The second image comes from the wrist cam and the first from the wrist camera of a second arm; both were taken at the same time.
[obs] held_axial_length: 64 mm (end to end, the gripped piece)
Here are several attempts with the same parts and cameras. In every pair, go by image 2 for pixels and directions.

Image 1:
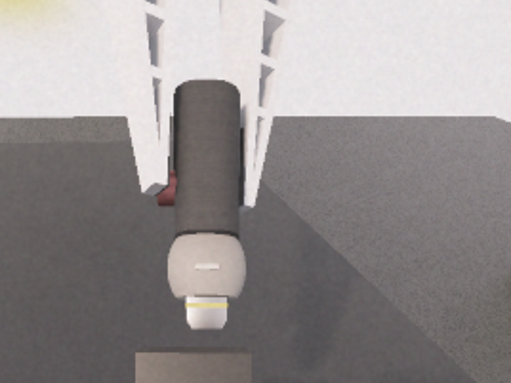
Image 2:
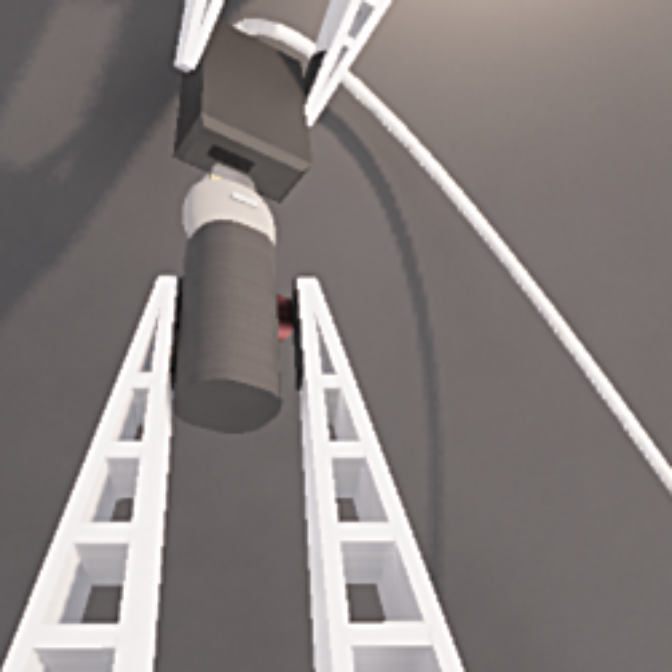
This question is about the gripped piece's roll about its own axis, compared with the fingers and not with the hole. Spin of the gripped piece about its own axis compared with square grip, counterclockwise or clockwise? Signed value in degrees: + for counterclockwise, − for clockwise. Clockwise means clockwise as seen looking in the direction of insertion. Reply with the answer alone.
-29

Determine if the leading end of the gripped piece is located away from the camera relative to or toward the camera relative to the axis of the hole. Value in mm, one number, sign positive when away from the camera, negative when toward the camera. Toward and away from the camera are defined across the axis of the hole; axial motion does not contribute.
-0.1

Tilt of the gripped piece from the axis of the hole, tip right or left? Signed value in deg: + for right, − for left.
0
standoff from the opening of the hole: 5.6 mm

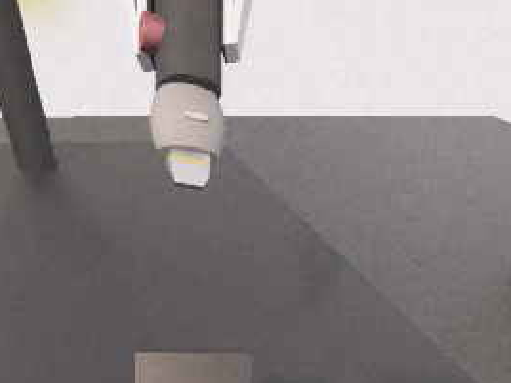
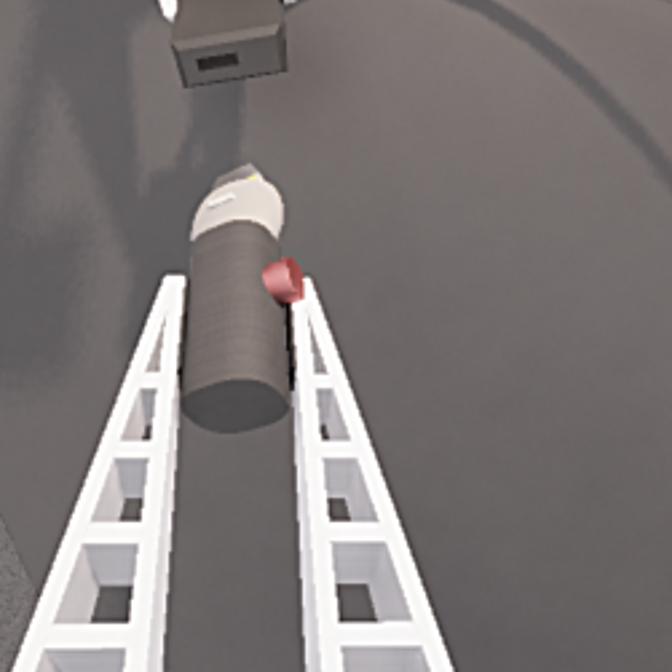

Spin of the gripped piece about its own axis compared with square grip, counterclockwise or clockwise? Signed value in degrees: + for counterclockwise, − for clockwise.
+30

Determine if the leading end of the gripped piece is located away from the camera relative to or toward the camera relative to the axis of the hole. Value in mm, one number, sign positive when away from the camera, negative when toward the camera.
+2.0

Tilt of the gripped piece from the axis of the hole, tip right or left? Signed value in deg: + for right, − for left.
0
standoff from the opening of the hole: 47.1 mm

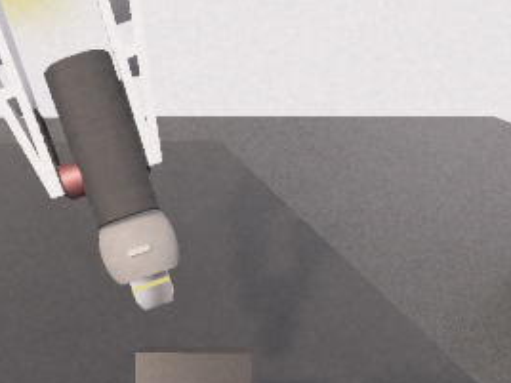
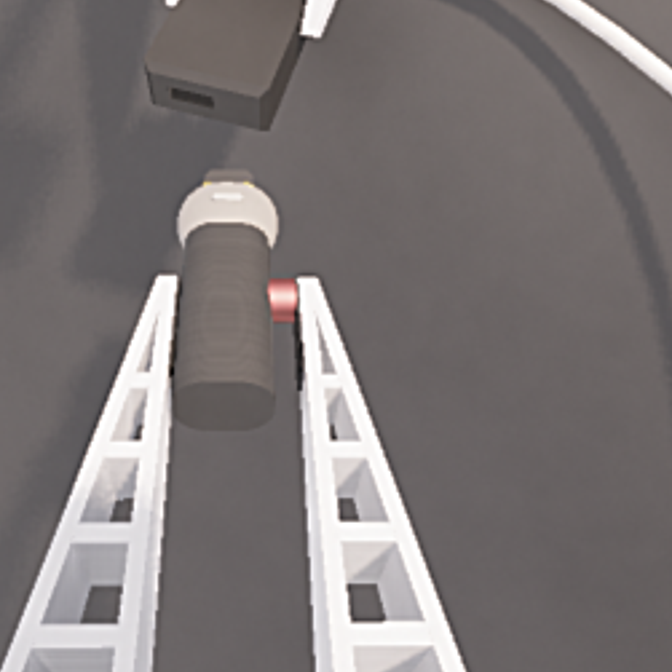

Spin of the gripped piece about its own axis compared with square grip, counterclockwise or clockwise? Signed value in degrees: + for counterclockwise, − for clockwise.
0

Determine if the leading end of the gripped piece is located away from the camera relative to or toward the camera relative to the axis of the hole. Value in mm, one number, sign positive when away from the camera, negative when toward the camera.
+2.9

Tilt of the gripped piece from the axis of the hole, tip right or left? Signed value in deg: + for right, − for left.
-13
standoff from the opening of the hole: 13.7 mm
